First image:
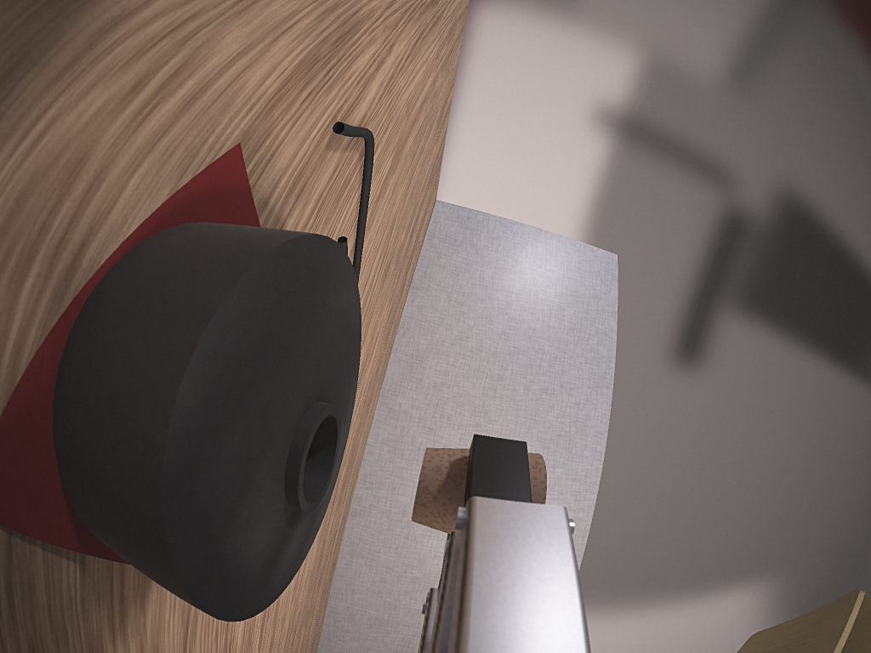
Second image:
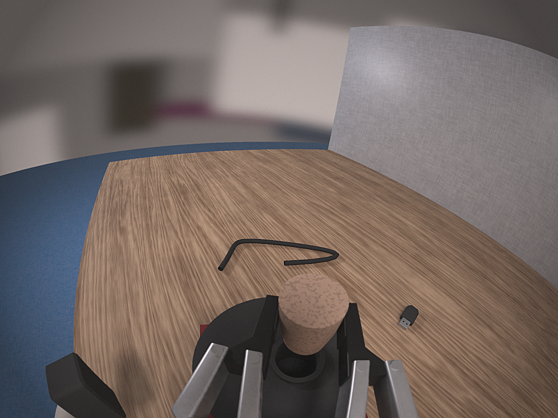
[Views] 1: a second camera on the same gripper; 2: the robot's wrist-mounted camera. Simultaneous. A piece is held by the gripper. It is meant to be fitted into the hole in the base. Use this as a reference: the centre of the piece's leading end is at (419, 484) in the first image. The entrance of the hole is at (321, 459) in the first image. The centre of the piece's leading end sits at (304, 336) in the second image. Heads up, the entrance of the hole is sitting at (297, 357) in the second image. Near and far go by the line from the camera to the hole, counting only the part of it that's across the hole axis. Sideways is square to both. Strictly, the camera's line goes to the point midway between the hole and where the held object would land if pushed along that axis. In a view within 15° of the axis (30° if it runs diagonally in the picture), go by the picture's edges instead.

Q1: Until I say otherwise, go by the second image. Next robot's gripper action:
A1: It's lined up and straight, so push it straight in.
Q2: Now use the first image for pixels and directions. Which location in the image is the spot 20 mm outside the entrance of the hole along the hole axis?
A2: (380, 475)
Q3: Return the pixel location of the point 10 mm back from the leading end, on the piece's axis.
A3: (450, 490)
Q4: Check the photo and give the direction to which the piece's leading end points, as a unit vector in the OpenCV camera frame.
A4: [-0.98, -0.17, 0.07]
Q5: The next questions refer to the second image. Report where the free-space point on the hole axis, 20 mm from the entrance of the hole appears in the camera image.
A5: (301, 345)
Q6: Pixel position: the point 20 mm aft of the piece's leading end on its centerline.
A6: (309, 317)
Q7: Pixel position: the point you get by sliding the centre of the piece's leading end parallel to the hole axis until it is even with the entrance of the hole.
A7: (298, 357)
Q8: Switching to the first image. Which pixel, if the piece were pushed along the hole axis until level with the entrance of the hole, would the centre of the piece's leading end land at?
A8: (321, 460)
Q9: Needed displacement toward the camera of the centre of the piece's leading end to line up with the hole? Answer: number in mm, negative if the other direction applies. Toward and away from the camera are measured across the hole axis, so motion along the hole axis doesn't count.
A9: 0.1
